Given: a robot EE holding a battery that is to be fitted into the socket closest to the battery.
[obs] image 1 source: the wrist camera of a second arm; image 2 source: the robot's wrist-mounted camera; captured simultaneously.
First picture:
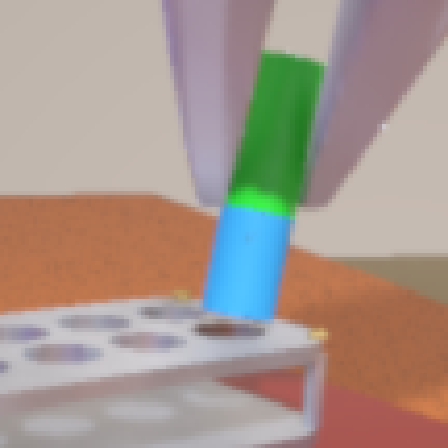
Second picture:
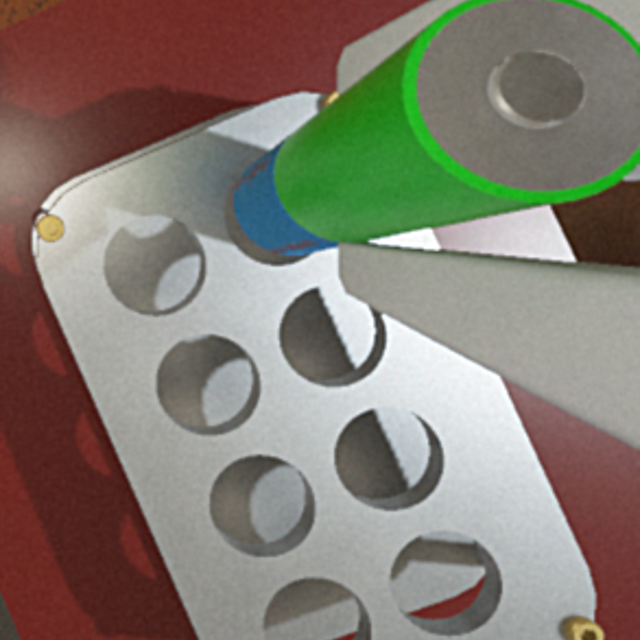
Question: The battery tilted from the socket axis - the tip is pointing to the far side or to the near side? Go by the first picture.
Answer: Near side
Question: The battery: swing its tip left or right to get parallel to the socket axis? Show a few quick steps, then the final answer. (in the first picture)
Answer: Tip at (237, 315)
50 mm back along its center line: (278, 117)
If it were straight, that would be at (246, 112)
The difference has a component of 31.9 px right
At about 4.11 px/mm, that's 31.9 / 4.11 = 7.8 mm
Its rear end leans asin(7.8 / 50) = 9° that way, so its tip points left
Final answer: Right
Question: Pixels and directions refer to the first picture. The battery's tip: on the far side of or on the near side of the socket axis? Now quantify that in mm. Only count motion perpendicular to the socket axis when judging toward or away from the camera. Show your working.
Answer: The first picture: tip at (237, 315), socket at (227, 330)
The second picture: tip at (288, 204), socket at (277, 214)
Let g be the gap along the axis, d the offset away from the first picture's camera, and s the offset to the right in the first picture
s ≈ 2.2 mm
In the first picture it looks 3.7 mm out along the axis: 0.98 g + 0.22 d = 3.7
In the second picture it looks 1.4 mm out along the axis: 0.37 g - 0.92 d + 0.1 s = 1.4
Solving: g = 3.7 mm, d = 0.2 mm
Final answer: Far side, 0.2 mm
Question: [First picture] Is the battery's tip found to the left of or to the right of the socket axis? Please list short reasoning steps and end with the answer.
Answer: Tip at (237, 315), socket at (227, 330)
Gap along the axis ≈ 3.7 mm
Pushed straight in, it lands at (236, 330)
Its miss has a component of 8.8 px right
Scale that way ≈ 4.04 px/mm
Offset = 8.8 / 4.04 = 2.2 mm
Final answer: Right
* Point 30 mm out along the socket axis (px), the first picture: (232, 209)
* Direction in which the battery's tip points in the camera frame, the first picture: [-0.20, 0.97, 0.11]
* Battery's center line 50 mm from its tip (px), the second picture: (435, 135)
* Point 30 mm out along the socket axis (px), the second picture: (368, 229)
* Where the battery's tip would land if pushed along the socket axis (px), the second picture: (279, 203)
